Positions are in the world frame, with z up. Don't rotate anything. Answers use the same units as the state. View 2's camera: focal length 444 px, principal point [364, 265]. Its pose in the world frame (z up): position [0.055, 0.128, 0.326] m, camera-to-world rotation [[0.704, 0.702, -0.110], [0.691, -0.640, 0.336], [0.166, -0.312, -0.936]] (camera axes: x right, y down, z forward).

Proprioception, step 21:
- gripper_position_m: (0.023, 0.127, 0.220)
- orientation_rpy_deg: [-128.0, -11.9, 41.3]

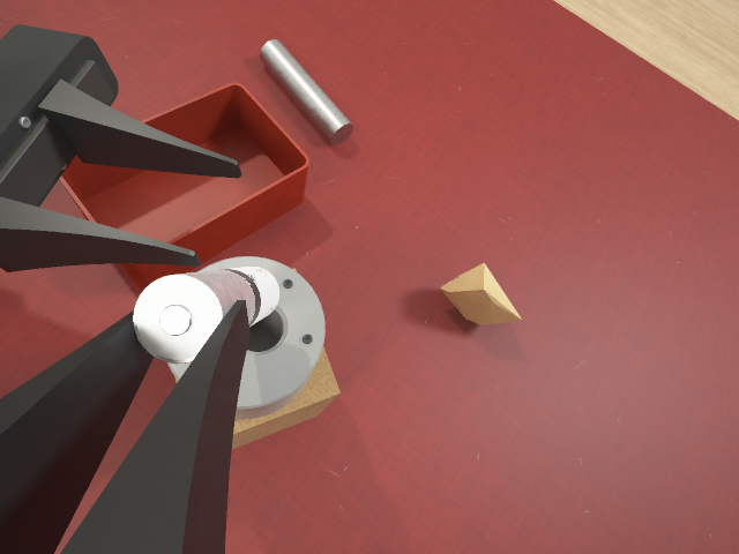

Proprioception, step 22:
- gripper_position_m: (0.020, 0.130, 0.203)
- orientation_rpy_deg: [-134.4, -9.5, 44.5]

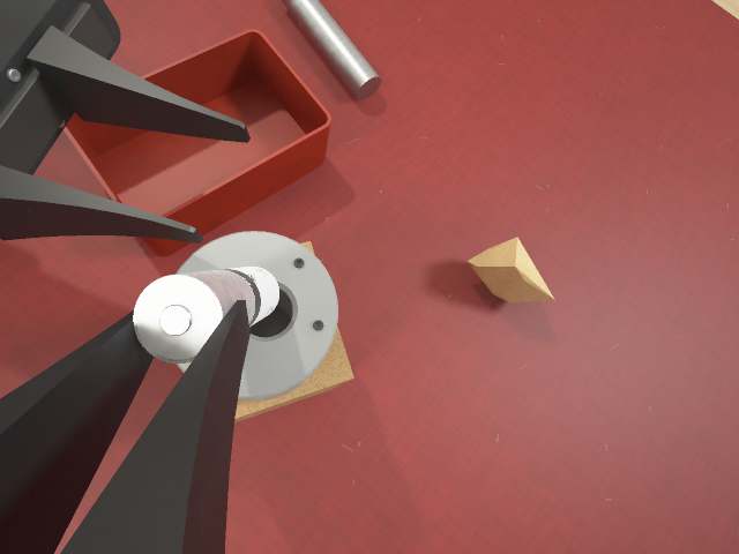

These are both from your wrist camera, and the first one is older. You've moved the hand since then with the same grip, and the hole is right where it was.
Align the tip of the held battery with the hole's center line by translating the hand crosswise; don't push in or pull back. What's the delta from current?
(0.007, 0.000, 0.000)
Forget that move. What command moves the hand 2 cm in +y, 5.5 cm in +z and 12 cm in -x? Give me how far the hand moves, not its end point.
(-0.120, 0.020, 0.055)
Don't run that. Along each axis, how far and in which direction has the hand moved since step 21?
(-0.003, 0.003, -0.017)
